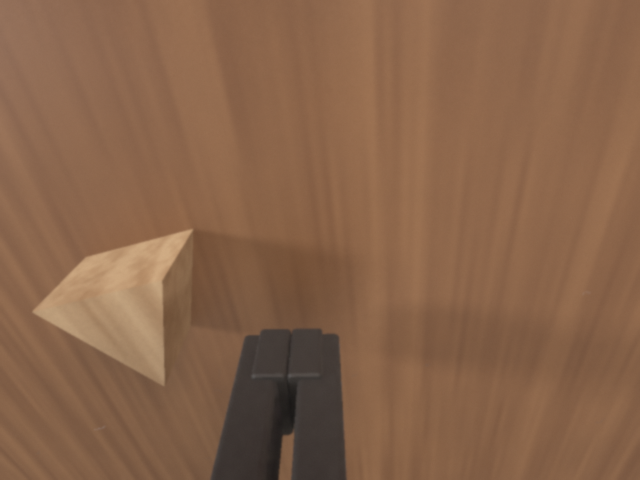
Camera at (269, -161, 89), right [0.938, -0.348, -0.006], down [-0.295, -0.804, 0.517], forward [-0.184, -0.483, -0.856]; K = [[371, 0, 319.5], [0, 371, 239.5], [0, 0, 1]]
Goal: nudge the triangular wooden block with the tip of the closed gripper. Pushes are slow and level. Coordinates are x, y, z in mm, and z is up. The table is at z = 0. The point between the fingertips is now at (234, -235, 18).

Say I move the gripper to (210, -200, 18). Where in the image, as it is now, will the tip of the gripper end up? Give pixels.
(153, 290)

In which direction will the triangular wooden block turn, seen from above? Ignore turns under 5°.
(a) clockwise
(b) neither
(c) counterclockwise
c

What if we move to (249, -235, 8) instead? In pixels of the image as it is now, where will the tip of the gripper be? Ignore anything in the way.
(346, 319)
